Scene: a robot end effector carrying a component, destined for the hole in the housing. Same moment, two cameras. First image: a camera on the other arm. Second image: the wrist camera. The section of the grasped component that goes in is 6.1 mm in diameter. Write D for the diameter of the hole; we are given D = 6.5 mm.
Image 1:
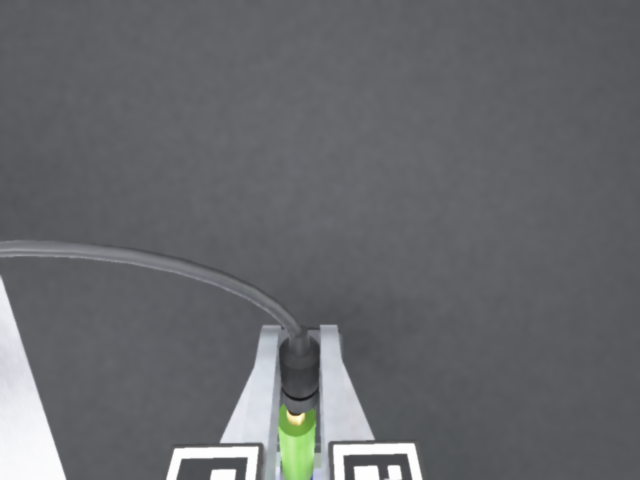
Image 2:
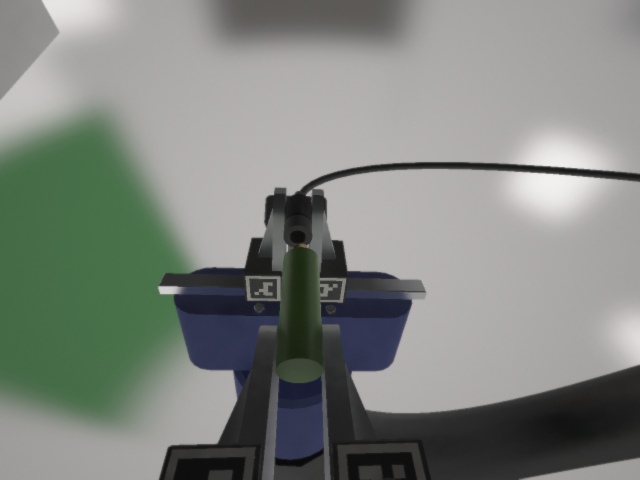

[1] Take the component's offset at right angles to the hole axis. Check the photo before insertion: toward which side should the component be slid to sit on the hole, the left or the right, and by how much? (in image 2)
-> The left, 1 mm

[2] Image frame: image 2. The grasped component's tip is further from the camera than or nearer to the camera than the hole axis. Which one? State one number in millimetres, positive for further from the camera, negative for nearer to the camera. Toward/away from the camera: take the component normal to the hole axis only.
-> 0

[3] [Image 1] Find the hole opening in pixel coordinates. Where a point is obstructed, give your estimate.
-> [300, 395]

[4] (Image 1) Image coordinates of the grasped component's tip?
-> [296, 407]

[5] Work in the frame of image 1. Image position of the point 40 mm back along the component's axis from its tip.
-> [297, 461]

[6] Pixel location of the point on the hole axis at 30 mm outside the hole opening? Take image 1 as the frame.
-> [301, 440]

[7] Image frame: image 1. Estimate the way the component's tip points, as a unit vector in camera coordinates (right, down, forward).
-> [0.03, -0.81, -0.58]

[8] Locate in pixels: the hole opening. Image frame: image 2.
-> [297, 237]

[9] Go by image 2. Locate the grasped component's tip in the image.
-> [301, 249]

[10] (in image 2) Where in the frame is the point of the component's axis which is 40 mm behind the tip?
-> [299, 346]

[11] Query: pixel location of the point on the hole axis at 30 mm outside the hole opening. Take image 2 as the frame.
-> [296, 298]

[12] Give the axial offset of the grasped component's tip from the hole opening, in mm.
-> 7 mm

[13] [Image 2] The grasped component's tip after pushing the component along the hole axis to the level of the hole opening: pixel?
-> [301, 236]

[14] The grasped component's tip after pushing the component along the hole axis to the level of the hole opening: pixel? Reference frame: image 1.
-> [295, 395]
